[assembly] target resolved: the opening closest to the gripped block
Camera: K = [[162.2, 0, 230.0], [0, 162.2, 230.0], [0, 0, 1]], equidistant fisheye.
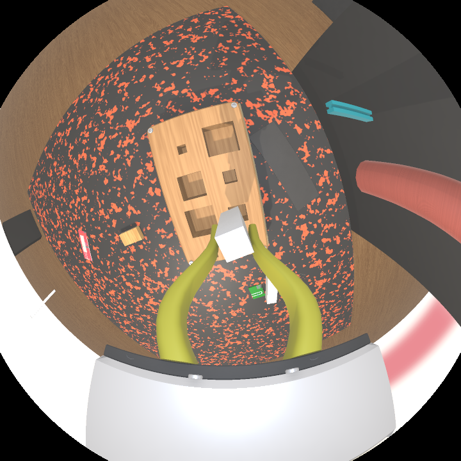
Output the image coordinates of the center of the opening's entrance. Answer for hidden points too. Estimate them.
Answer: (238, 213)
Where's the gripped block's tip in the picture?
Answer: (232, 217)
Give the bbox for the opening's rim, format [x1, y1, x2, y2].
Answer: [227, 203, 248, 223]
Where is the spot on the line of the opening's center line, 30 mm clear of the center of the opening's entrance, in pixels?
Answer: (240, 223)
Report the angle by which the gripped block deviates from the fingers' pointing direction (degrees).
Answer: 18
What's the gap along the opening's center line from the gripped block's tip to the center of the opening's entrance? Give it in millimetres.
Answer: Unclear from this far: roughly 3 to 22 mm. A closer look would settle it.
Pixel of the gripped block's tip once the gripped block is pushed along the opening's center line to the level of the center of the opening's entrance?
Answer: (232, 212)
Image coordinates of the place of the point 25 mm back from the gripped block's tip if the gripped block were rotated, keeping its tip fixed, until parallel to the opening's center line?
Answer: (233, 227)
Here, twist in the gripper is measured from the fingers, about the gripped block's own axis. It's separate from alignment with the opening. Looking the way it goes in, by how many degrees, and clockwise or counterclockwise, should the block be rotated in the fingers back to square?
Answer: It should be rotated 23° clockwise back to square.
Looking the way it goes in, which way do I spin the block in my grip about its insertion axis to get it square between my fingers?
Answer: Clockwise
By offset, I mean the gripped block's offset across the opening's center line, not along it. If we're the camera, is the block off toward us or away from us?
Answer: toward us
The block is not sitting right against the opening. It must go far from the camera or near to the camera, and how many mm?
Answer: Far from the camera, by 2.1 mm.
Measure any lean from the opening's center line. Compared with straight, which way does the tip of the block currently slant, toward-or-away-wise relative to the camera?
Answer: Away from the camera
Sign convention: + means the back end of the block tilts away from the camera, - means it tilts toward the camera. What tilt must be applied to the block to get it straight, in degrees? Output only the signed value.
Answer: +4
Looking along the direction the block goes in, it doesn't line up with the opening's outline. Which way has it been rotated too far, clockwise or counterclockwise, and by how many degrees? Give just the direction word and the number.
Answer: counterclockwise 10
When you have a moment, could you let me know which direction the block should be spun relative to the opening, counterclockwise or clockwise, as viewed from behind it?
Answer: Clockwise
